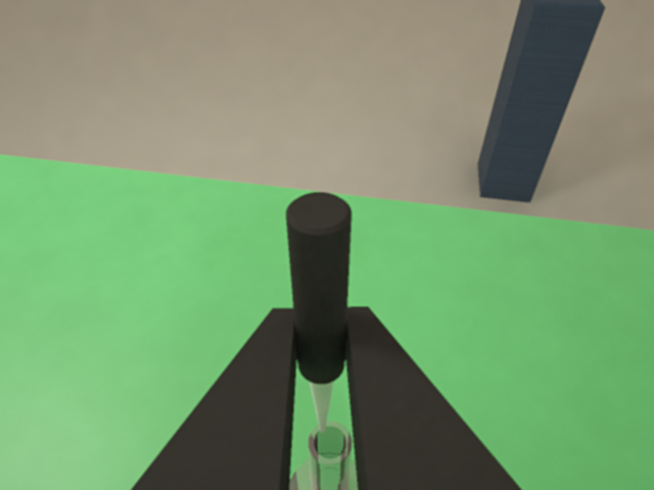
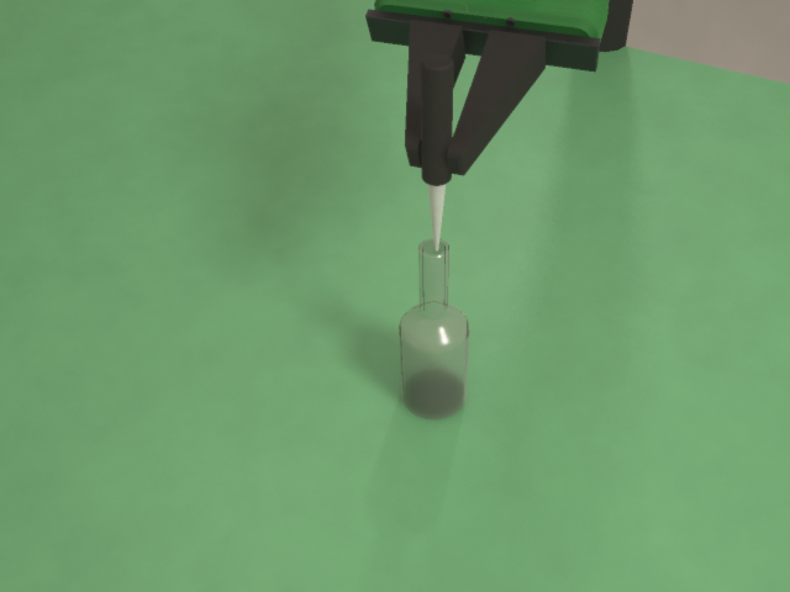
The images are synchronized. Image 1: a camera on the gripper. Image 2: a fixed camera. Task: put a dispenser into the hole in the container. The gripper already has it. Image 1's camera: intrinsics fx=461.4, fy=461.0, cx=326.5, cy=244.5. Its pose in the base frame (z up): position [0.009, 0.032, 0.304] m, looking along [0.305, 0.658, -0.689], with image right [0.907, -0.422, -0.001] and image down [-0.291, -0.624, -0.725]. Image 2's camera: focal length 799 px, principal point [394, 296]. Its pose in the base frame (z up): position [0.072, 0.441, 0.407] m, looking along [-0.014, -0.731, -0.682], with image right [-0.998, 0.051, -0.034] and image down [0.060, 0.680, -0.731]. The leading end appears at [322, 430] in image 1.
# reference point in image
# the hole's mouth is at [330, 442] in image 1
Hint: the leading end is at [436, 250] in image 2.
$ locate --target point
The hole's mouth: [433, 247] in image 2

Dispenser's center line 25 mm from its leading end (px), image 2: [436, 213]
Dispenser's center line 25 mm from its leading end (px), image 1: [322, 398]
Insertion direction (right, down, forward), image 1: [0.00, 0.73, 0.69]
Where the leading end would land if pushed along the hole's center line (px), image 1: [322, 432]

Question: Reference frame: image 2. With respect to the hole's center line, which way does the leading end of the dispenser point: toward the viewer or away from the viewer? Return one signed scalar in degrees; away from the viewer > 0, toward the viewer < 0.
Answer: 0
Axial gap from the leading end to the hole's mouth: 0.2 cm
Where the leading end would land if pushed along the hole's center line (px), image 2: [436, 252]
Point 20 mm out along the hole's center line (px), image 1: [330, 417]
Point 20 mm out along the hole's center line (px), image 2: [433, 218]

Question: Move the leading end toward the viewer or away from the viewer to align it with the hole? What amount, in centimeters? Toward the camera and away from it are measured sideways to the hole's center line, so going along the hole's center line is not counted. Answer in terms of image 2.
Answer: 0.5 cm away

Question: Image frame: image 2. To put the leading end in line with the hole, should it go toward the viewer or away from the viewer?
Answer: Away
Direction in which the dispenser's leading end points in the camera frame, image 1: [0.00, 0.73, 0.69]
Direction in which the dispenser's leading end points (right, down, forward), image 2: [0.03, 0.73, 0.68]

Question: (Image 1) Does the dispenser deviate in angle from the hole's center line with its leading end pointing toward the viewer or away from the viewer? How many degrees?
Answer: 0°
